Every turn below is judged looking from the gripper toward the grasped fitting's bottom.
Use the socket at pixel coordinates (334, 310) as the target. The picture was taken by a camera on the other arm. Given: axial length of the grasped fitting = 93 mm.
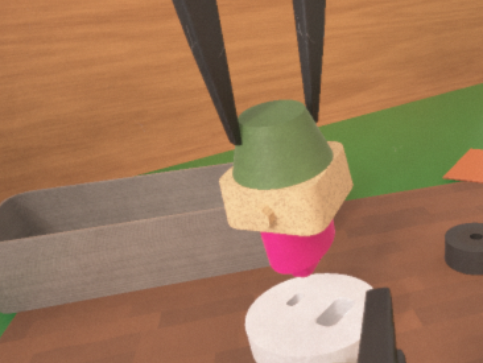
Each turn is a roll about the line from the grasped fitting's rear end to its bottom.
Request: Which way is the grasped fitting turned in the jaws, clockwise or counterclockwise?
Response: Counterclockwise
